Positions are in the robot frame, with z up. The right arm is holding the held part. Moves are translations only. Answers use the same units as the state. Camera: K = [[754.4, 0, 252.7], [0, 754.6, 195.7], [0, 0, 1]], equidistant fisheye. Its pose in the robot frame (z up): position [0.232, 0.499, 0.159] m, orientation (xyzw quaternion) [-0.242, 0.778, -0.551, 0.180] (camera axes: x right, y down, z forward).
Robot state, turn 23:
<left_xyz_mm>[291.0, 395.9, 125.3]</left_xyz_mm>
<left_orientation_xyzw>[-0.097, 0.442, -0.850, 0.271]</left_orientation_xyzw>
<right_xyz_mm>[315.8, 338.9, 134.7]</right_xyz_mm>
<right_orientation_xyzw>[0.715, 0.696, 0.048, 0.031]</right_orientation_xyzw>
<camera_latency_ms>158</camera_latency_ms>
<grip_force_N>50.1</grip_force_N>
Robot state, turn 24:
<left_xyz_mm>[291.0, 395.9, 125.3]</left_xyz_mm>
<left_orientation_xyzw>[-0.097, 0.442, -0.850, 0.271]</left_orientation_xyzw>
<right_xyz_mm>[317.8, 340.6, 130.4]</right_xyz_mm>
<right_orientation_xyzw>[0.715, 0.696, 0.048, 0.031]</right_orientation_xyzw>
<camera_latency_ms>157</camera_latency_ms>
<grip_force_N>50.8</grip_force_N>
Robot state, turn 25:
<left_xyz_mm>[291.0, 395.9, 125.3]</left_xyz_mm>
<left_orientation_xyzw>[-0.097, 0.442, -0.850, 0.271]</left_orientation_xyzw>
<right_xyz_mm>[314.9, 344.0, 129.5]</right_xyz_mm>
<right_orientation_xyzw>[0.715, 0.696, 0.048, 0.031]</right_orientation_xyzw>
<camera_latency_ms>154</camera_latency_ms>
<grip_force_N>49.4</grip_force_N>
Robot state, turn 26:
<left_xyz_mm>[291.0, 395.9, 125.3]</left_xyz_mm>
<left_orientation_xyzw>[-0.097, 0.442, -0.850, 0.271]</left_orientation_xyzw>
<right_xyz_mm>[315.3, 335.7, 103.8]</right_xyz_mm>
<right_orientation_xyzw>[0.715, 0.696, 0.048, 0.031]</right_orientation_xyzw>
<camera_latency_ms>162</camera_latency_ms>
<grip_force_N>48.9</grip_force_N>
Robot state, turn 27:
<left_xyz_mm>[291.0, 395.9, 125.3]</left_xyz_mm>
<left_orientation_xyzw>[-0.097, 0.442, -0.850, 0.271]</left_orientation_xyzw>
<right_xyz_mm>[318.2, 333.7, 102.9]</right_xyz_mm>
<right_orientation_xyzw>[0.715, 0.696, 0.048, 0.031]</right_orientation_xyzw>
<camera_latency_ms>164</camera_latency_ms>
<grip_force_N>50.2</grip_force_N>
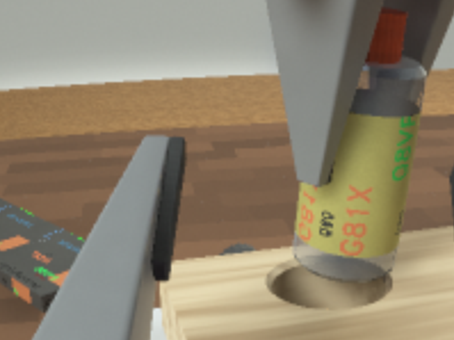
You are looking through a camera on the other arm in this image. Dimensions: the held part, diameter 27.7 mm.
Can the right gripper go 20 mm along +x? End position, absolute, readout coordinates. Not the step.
[338.2, 333.7, 102.9]
